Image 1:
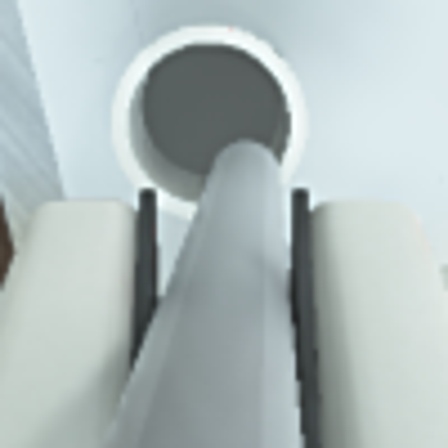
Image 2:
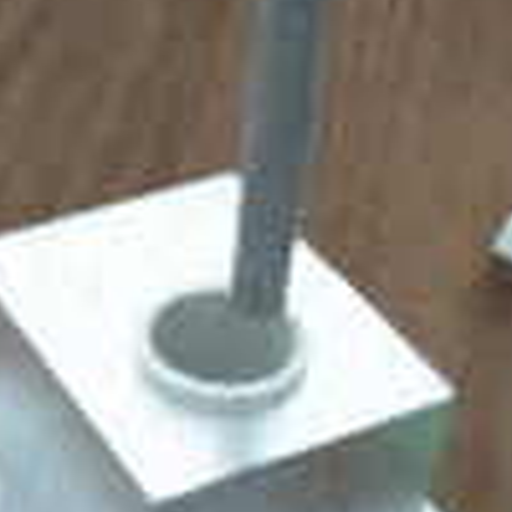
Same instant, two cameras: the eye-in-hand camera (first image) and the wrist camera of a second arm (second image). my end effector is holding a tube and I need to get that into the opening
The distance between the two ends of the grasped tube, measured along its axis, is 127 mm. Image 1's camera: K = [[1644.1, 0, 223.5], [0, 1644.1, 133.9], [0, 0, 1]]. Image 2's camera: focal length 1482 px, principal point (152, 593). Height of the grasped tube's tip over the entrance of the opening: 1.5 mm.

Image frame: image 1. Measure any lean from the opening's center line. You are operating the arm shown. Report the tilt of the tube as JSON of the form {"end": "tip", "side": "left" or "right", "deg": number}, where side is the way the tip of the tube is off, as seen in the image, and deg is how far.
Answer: {"end": "tip", "side": "right", "deg": 2}
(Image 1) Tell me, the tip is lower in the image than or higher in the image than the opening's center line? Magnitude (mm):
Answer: Lower, 5 mm
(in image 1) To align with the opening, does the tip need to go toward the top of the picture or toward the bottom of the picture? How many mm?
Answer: Up, 5 mm
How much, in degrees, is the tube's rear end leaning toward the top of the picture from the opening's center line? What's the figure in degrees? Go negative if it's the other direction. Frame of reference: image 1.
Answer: 1
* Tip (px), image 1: (246, 175)
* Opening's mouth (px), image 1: (209, 123)
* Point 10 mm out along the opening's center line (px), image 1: (208, 131)
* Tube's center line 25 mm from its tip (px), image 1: (242, 201)
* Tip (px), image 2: (257, 299)
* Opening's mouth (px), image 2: (223, 336)
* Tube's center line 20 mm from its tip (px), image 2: (276, 147)
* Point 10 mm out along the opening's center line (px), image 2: (230, 263)
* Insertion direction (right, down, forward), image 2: [-0.05, 0.66, 0.75]
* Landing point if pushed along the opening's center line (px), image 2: (256, 309)
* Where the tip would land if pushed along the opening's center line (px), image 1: (245, 173)
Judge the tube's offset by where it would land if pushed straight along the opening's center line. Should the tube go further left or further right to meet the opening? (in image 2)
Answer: left
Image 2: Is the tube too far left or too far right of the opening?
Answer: right
